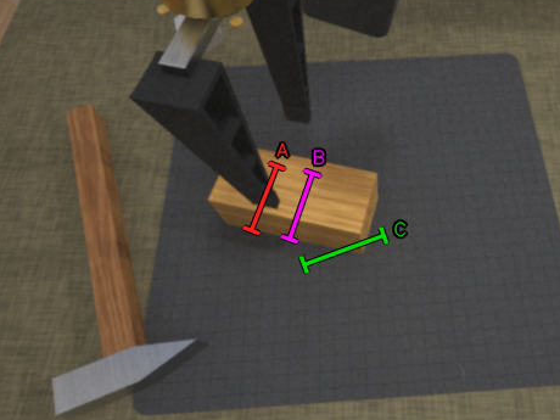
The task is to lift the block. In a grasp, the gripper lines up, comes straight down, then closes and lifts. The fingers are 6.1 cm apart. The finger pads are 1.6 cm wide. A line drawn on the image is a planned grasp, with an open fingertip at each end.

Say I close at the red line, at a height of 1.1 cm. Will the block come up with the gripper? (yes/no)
yes
